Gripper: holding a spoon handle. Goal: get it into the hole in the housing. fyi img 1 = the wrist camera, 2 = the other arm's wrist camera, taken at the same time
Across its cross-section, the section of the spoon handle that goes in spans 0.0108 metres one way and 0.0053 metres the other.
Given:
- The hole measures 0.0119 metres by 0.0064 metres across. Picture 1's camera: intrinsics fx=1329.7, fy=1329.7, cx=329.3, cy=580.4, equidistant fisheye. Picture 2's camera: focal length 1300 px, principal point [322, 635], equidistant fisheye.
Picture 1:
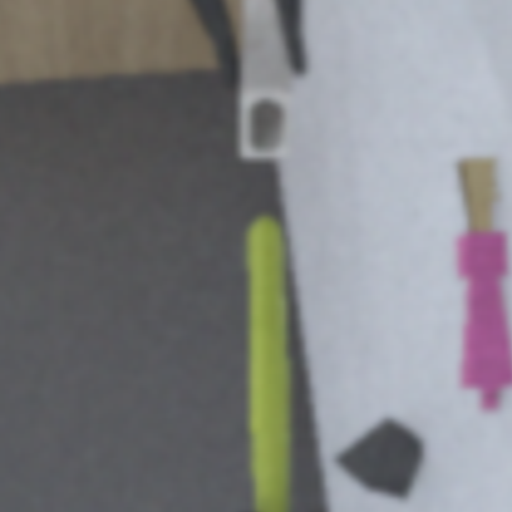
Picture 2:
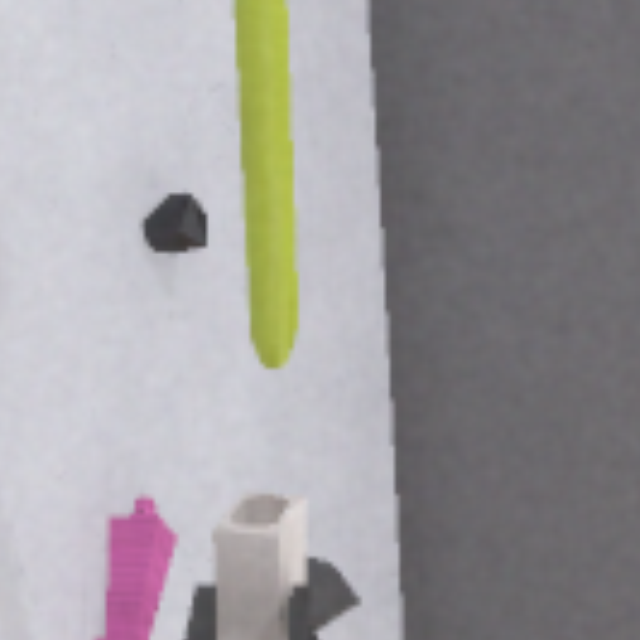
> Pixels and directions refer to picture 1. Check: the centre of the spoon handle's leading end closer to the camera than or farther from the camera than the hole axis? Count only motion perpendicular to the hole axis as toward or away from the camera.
Farther
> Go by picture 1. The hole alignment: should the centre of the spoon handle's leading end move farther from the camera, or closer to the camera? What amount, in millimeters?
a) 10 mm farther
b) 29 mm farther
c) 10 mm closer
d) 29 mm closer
c
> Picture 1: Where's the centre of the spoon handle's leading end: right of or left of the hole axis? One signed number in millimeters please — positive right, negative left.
0
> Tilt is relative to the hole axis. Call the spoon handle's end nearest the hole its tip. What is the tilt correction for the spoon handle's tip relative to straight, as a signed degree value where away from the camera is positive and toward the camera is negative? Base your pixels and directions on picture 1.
-6°
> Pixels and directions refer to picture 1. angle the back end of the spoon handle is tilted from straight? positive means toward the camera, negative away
+6°
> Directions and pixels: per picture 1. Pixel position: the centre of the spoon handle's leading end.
[265, 233]
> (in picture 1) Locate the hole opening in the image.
[266, 126]
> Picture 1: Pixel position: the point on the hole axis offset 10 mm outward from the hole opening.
[265, 160]
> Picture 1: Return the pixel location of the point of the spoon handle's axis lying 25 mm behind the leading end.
[267, 322]
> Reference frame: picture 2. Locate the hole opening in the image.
[260, 510]
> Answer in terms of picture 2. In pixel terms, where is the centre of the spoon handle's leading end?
[276, 359]
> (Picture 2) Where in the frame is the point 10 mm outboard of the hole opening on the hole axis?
[259, 437]
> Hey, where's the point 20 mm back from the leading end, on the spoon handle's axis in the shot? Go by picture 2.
[269, 214]
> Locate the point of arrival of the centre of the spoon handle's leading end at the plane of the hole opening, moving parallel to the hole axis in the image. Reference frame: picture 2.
[277, 485]
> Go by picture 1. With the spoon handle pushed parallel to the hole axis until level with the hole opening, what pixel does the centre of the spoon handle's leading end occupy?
[265, 171]
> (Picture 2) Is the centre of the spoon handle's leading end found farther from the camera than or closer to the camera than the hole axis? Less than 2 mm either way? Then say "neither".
Farther
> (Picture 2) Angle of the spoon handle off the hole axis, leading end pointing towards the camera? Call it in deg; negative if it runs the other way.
-6
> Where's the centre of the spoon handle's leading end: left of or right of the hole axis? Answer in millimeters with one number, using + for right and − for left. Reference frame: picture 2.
2
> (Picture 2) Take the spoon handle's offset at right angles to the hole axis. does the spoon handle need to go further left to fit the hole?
yes
